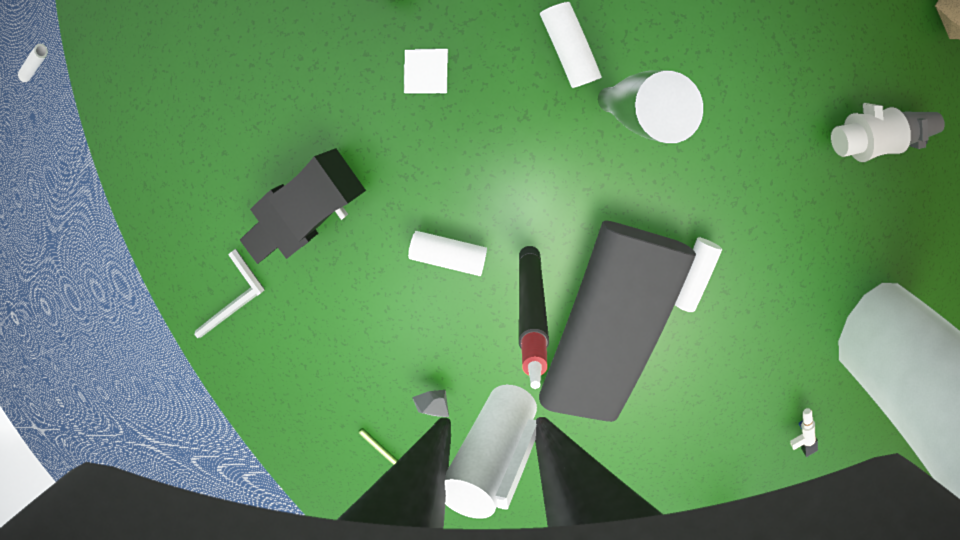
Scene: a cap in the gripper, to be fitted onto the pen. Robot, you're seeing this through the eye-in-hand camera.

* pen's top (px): [535, 384]
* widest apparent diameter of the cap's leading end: 49 px
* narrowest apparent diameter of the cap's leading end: 35 px
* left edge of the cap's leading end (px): [490, 399]
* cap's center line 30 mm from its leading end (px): [473, 484]
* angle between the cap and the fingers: 25 deg
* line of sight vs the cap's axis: 44 deg
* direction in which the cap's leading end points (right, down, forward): [0.35, -0.39, 0.85]
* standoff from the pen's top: 5 mm
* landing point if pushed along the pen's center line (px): [513, 391]
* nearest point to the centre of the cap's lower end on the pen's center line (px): [535, 396]
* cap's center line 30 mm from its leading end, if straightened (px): [509, 489]

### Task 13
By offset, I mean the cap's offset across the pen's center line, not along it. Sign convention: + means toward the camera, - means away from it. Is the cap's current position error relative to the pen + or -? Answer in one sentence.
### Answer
The error is -.

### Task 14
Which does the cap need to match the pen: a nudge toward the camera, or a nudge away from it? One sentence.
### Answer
It needs a nudge toward the camera.

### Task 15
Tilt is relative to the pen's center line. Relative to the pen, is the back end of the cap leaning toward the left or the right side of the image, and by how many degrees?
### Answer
Toward the left side, 16 degrees
